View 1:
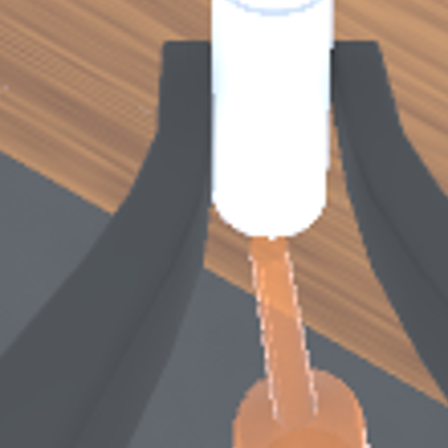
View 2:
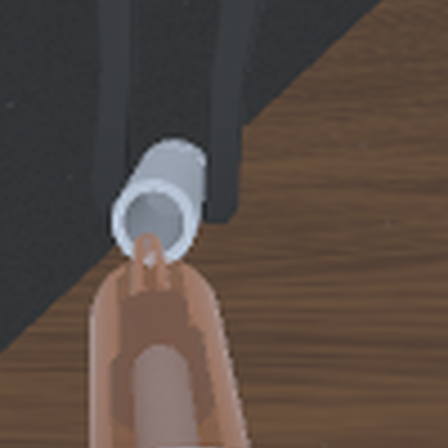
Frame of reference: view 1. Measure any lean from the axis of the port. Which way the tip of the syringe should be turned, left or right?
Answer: It should be turned to the right.
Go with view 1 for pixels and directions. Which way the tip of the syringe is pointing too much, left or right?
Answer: It points too much to the left.
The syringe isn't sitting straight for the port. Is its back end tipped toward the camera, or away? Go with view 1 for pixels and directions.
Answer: Away
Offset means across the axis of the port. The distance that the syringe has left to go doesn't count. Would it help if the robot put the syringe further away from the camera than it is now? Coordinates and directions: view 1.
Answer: No
